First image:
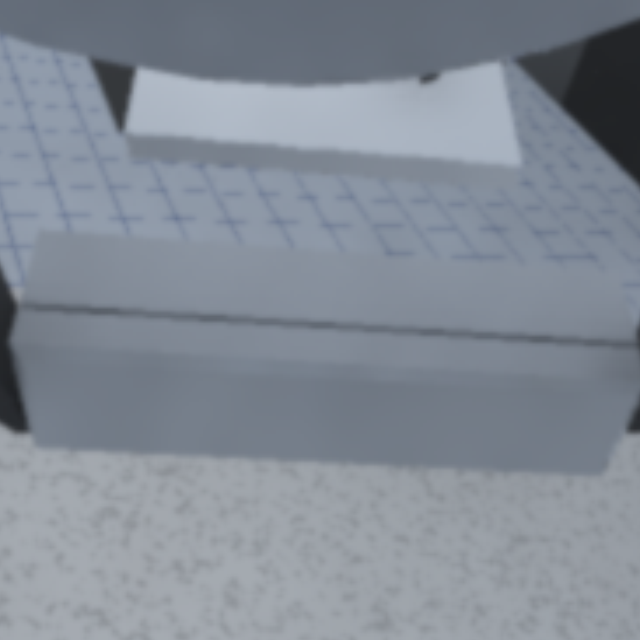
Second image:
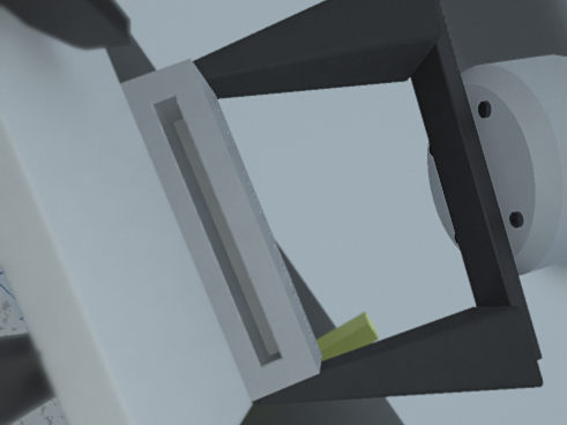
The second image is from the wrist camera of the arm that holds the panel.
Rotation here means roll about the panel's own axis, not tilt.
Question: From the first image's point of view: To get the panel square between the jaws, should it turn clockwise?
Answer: No
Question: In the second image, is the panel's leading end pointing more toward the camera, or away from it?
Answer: Away
